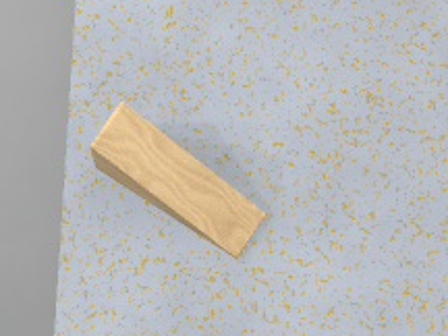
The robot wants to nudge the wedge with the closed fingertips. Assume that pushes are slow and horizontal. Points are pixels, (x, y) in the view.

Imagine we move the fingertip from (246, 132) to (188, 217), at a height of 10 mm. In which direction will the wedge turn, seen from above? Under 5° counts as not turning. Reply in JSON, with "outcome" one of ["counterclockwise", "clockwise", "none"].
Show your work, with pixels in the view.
In the view, it goes mostly down.
The center of mass is at (159, 171).
The push's line passes right of the center of mass.
Pushing down, right of the center of mass, turns it clockwise.
Answer: {"outcome": "clockwise"}
